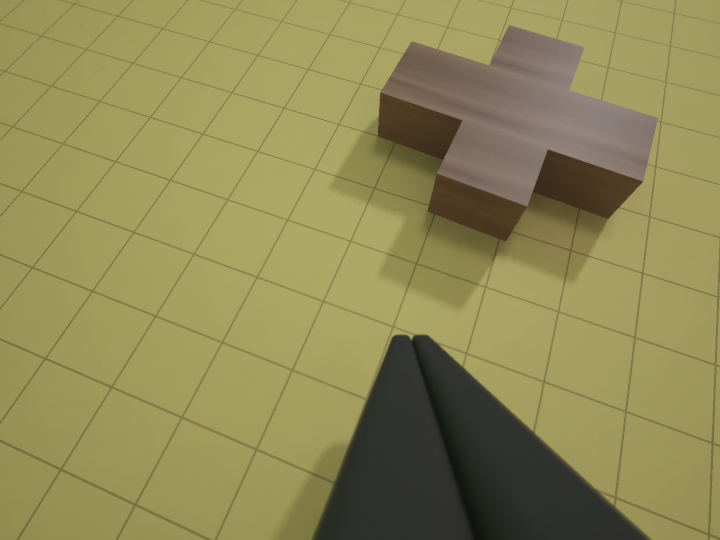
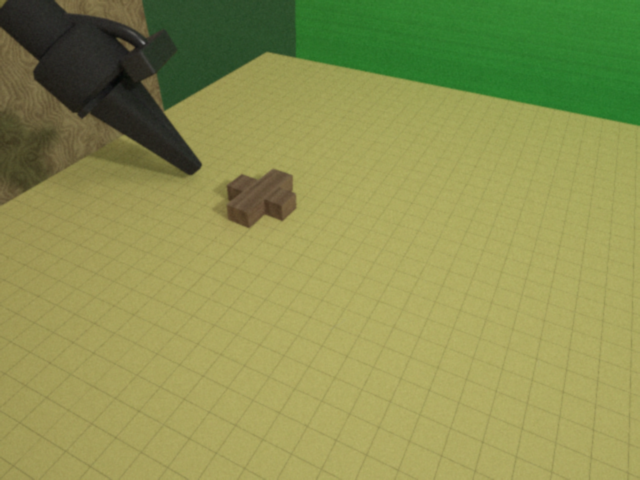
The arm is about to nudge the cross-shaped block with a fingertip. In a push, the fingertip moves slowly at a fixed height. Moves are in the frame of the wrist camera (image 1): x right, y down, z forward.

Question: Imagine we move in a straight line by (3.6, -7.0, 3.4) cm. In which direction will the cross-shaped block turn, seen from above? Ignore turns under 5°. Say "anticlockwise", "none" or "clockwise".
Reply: none

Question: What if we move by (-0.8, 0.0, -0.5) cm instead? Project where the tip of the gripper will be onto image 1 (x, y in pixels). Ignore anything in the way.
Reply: (375, 371)
